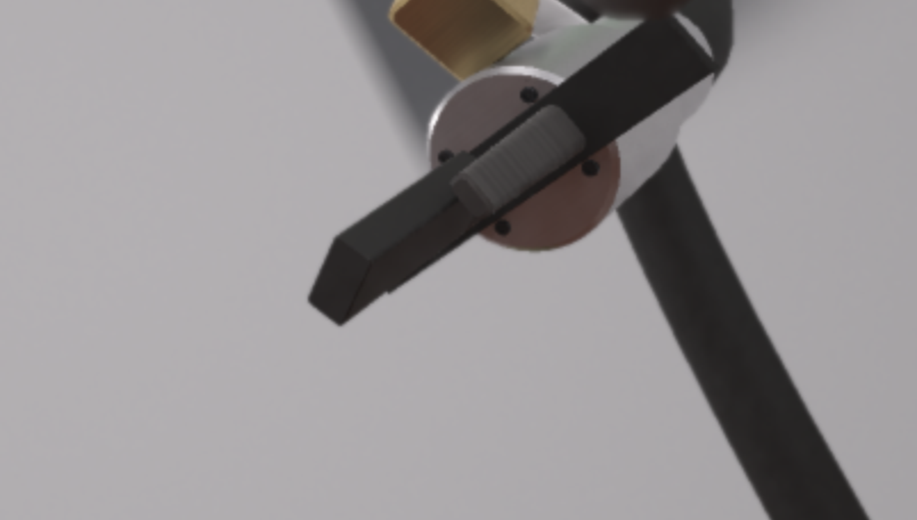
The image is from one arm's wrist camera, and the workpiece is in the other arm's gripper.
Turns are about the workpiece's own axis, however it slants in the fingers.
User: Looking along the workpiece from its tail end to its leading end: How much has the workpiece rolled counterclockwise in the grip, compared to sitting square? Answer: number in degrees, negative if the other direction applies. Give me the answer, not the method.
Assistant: -22
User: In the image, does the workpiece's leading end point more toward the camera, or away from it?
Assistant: Toward
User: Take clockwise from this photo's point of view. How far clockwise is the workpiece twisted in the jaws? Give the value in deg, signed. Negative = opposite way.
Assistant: -22
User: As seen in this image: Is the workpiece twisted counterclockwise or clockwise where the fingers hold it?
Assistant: Counterclockwise
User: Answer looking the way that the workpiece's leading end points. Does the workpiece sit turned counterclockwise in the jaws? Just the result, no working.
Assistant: No
